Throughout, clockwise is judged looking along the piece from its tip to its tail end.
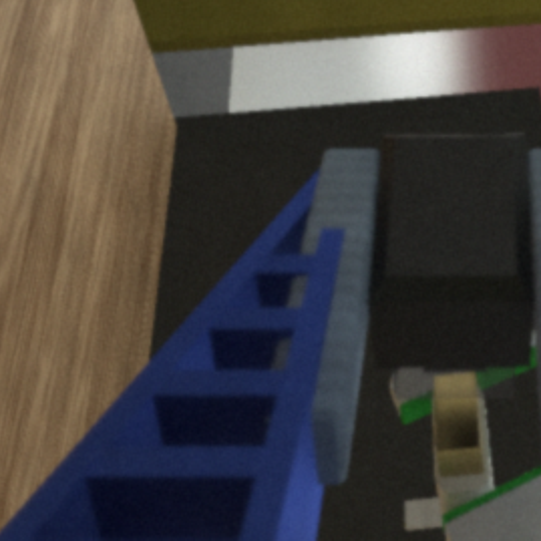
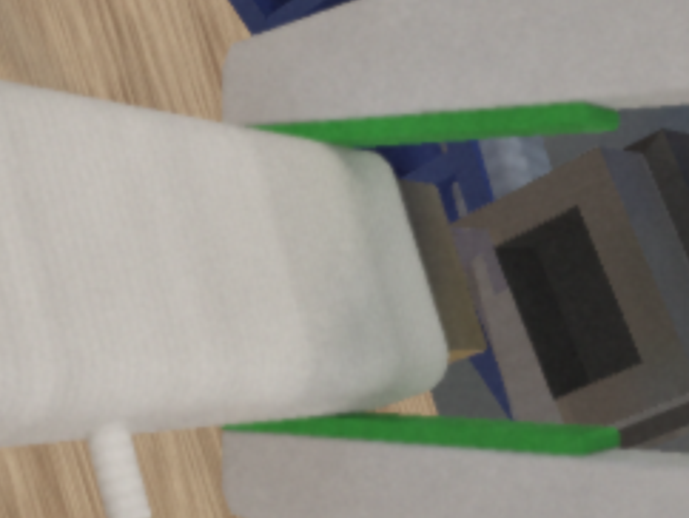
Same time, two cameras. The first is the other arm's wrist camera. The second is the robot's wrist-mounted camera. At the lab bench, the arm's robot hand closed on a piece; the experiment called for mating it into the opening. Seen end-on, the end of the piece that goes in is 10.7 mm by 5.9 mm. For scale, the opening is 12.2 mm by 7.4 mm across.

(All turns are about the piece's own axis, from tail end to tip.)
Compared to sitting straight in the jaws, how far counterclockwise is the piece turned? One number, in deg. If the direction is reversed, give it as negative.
-20
